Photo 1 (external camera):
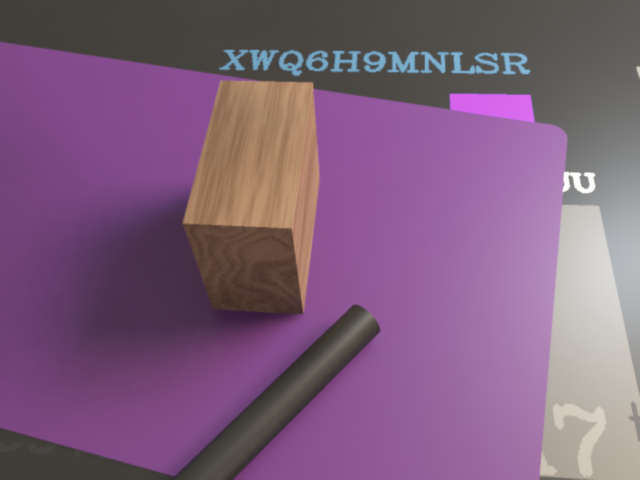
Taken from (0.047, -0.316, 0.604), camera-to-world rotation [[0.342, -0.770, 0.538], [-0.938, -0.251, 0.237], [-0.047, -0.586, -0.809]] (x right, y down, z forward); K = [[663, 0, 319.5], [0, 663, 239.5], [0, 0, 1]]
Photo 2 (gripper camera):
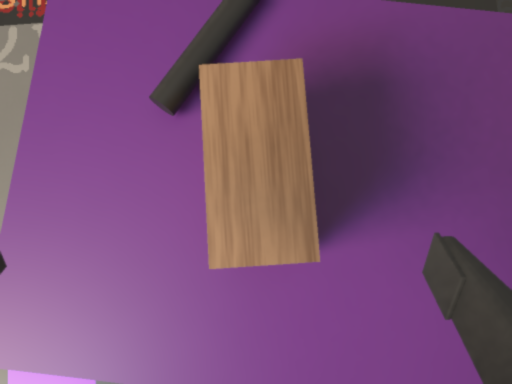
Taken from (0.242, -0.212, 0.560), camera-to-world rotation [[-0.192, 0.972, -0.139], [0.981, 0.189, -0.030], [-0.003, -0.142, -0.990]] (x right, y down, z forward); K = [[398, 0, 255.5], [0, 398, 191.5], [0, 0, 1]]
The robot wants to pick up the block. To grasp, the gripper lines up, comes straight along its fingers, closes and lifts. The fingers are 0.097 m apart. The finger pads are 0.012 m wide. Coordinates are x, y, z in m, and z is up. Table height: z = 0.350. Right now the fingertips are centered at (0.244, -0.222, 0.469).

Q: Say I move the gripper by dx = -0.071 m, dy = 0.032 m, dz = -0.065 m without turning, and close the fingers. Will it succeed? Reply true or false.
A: false

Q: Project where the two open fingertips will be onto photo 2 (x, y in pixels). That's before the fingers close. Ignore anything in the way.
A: (223, 91) and (460, 94)

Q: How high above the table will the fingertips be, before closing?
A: 0.054 m
